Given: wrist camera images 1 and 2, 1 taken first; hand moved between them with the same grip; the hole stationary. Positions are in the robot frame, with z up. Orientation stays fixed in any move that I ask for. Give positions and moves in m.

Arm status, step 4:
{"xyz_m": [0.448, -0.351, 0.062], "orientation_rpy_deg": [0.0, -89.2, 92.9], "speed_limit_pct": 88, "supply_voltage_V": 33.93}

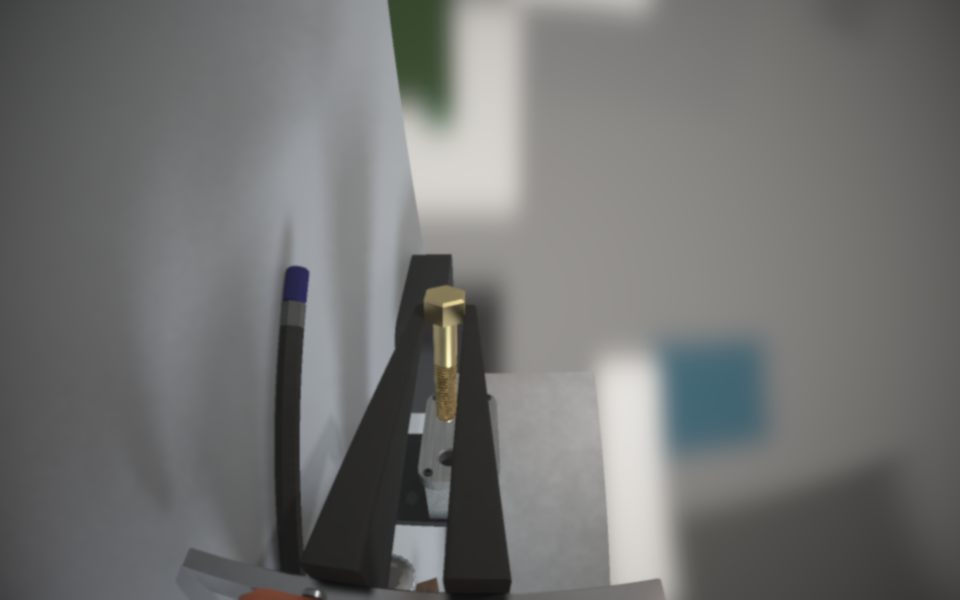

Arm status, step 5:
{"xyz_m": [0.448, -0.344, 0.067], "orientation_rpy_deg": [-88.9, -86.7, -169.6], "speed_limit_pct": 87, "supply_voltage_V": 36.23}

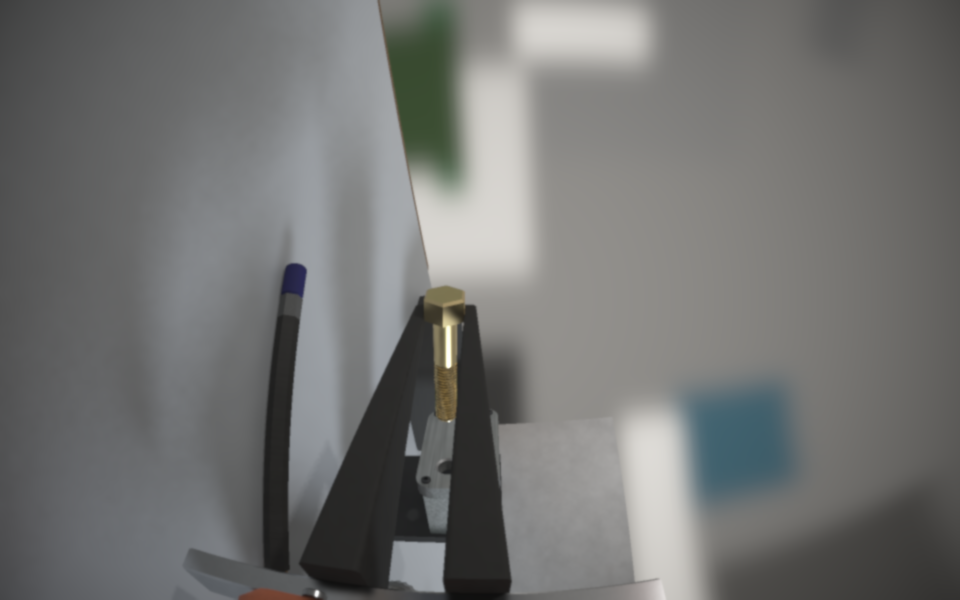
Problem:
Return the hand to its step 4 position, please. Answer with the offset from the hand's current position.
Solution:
[0.000, -0.007, -0.005]
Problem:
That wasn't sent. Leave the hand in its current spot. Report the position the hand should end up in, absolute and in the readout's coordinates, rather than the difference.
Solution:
[0.448, -0.344, 0.067]
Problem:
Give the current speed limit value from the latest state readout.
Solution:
87%
